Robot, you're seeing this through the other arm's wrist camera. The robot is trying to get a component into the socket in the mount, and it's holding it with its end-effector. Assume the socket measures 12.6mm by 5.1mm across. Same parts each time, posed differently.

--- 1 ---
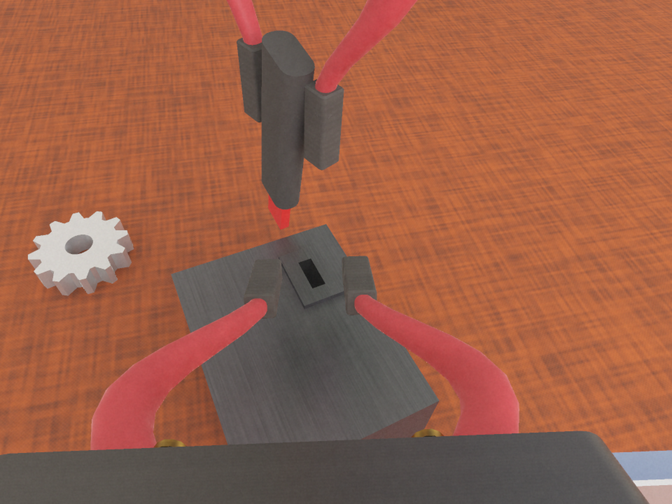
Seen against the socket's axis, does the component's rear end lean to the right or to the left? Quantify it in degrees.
4.4° right

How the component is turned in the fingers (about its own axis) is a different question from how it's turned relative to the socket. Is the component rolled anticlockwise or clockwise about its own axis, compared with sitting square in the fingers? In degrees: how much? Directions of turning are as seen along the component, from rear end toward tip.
13.3° clockwise

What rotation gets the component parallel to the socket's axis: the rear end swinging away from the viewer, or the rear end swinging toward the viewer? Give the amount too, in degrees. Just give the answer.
9.9° away
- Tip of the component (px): x=278, y=217
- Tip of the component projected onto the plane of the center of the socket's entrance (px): x=278, y=220

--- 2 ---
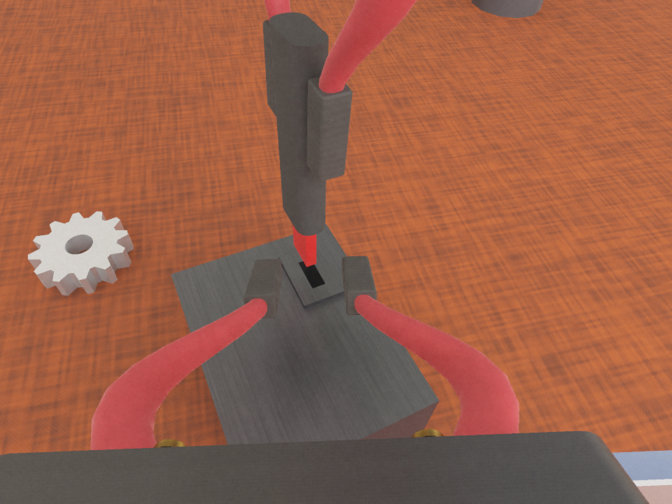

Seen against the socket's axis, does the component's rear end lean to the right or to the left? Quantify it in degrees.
1.0° left

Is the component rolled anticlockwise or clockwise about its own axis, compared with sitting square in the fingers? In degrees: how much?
0.0°

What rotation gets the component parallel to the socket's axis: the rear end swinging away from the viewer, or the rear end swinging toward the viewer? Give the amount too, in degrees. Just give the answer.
2.2° toward
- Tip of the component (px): x=304, y=254
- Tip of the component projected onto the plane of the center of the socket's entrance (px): x=304, y=275

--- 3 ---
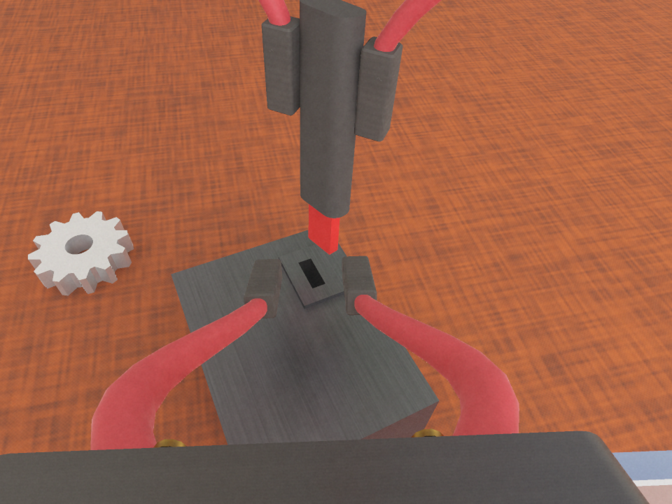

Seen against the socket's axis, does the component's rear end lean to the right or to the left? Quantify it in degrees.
0.1° right

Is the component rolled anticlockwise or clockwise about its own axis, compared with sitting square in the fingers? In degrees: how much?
25.2° clockwise

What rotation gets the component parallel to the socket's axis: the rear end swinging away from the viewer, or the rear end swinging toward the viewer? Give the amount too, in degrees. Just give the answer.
6.7° toward
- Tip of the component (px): x=322, y=244
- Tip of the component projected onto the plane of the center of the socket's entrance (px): x=321, y=268

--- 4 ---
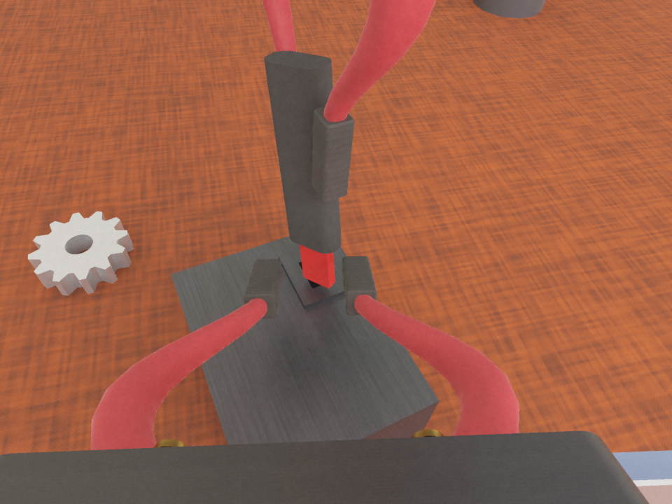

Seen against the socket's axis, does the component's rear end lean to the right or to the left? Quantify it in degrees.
5.5° left

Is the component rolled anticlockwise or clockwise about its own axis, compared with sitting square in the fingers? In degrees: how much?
30.0° anticlockwise

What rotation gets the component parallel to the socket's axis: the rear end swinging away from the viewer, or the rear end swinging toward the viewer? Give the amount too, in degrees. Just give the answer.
9.7° toward
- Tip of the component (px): x=319, y=280
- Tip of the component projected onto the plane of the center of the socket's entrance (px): x=319, y=284

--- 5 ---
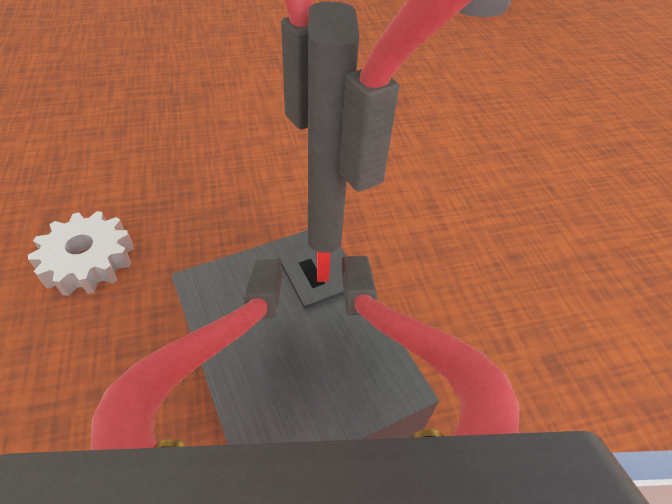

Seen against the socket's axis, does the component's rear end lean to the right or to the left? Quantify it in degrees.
0.0°

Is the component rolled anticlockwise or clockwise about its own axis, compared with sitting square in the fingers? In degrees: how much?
30.3° clockwise

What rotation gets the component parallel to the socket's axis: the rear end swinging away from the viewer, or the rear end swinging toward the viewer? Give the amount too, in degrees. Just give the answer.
0.0°
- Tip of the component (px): x=322, y=267
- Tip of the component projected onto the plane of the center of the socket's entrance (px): x=321, y=304

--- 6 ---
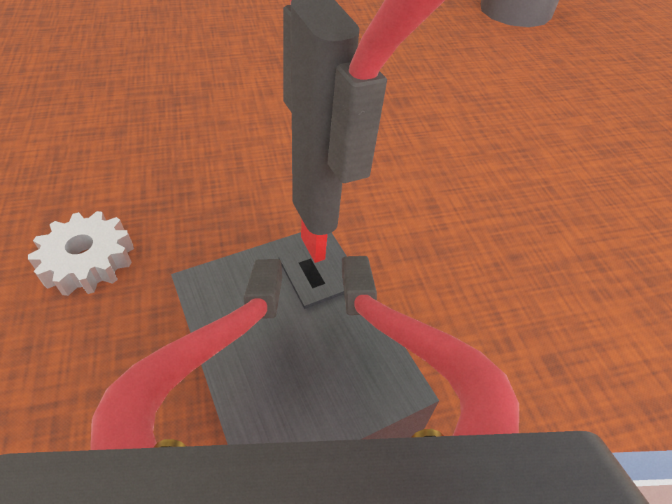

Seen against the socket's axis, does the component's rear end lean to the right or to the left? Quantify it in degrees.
1.1° right

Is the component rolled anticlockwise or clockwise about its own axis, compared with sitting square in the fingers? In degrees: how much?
0.0°

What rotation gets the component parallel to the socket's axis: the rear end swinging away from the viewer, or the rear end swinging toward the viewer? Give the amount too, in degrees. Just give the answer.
3.5° away
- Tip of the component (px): x=312, y=248
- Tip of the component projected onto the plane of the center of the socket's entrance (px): x=312, y=285

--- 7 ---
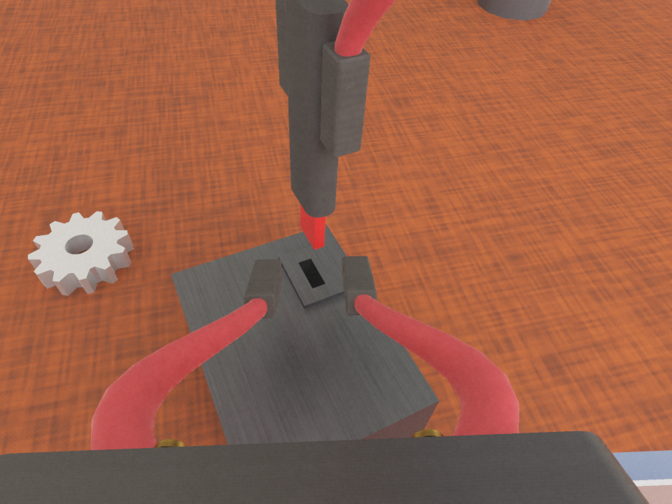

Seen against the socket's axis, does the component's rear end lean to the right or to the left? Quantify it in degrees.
0.0°

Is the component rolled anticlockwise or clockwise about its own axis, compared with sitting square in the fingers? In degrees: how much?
0.0°

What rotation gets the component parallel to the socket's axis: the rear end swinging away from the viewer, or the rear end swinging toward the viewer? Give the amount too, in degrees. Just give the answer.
0.0°
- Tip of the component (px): x=312, y=237
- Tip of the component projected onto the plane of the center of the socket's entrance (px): x=311, y=273
